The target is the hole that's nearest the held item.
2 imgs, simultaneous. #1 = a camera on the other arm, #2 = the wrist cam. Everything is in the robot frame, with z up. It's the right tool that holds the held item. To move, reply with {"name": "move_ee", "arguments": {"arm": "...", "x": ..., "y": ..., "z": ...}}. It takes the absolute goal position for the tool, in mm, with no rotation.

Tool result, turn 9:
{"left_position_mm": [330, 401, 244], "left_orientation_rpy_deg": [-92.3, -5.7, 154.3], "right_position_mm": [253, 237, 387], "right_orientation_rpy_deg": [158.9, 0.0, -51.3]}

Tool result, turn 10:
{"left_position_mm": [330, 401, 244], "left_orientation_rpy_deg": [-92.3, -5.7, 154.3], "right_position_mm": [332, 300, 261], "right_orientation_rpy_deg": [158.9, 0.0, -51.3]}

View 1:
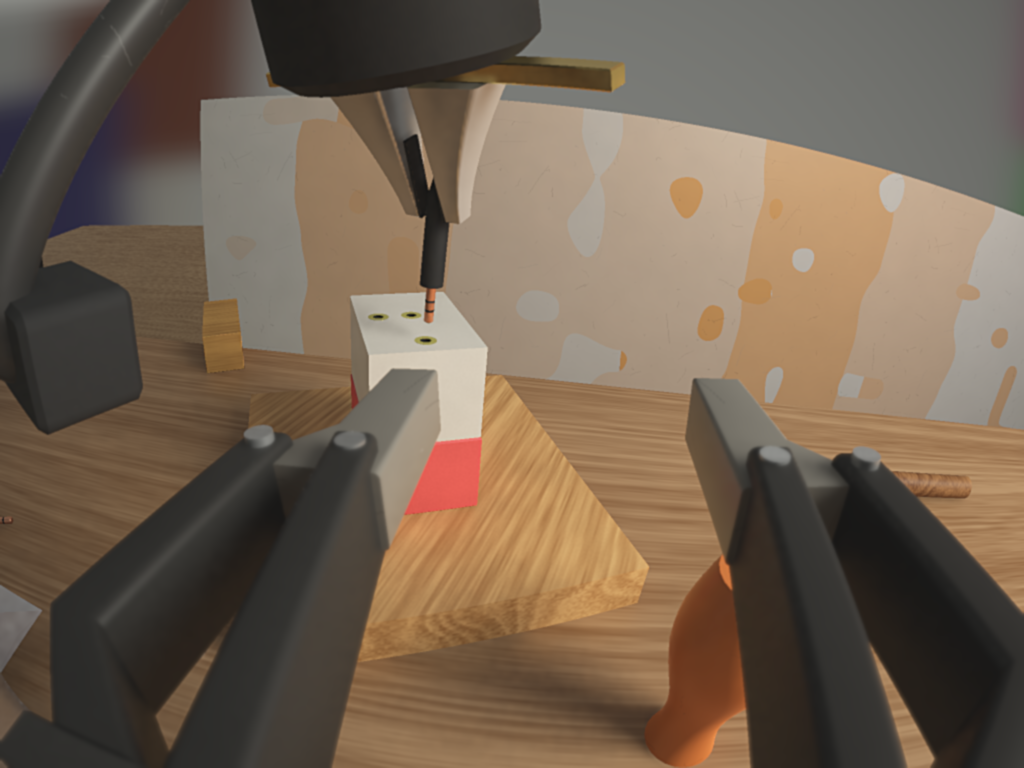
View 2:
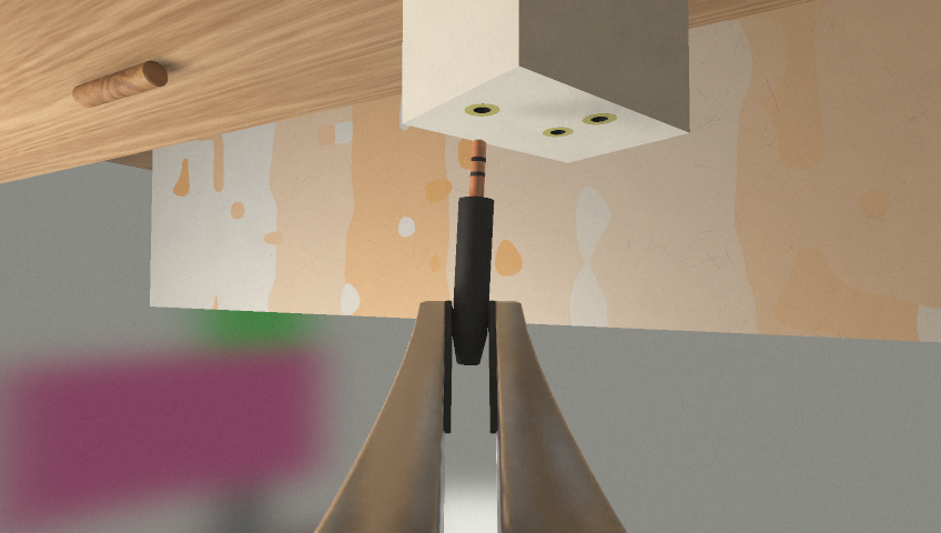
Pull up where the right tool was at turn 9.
[253, 237, 387]
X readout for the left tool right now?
330
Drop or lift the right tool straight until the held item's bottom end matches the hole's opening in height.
{"name": "move_ee", "arguments": {"arm": "right", "x": 332, "y": 300, "z": 254}}
